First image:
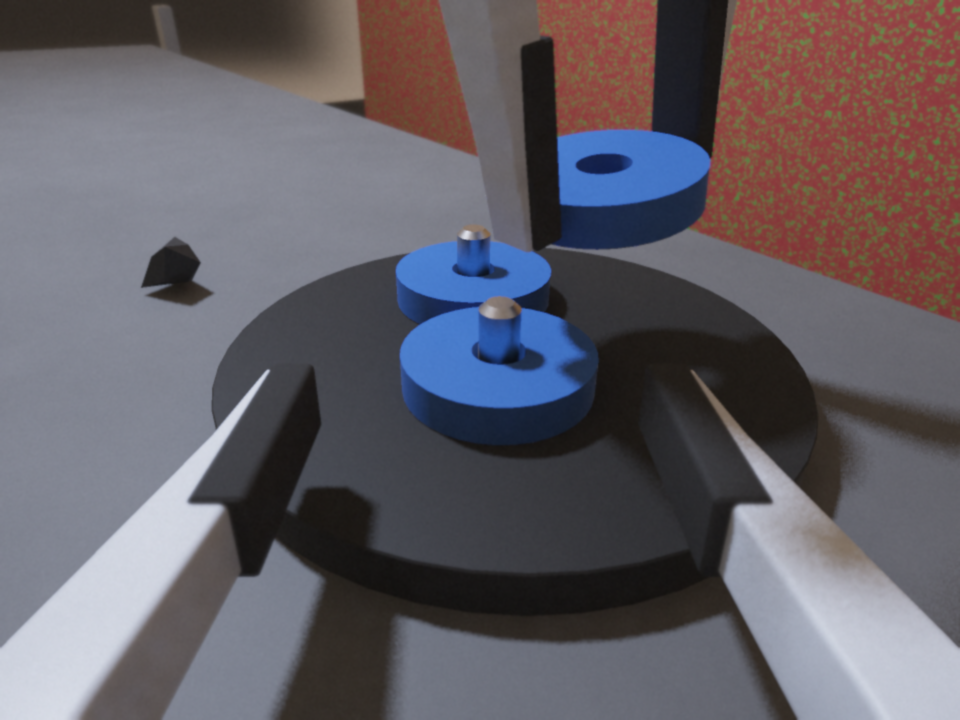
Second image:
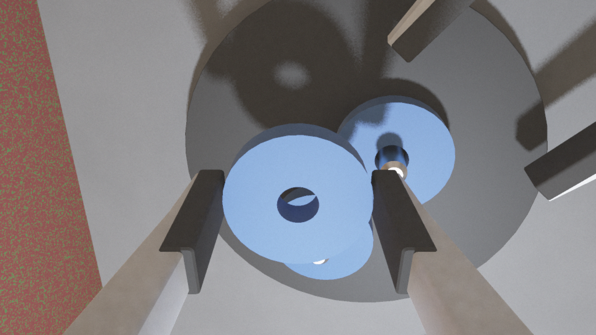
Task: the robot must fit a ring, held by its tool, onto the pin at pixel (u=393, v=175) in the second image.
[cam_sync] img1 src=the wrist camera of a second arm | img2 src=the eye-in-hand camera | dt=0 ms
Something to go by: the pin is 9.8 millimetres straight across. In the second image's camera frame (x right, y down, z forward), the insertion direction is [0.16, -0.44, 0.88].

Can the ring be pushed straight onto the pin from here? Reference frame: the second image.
No. Swing the ring's back end 9° to the left, pivoting on its leading end. Move the ring 32.3 mm to the right. Then push it straight on.

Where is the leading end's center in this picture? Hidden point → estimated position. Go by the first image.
(603, 204)

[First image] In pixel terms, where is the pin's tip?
(500, 302)

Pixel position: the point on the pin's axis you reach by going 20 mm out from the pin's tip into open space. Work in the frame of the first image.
(502, 216)

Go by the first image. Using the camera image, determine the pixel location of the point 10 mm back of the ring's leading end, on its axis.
(603, 163)

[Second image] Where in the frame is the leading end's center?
(298, 189)

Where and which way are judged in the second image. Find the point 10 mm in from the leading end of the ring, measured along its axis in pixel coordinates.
(298, 205)

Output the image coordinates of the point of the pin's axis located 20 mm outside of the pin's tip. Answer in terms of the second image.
(398, 204)

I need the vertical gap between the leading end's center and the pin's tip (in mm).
16.2 mm

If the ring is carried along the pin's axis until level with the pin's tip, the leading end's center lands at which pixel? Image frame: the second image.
(304, 167)

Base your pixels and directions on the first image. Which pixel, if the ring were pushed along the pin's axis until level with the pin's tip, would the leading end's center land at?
(596, 267)
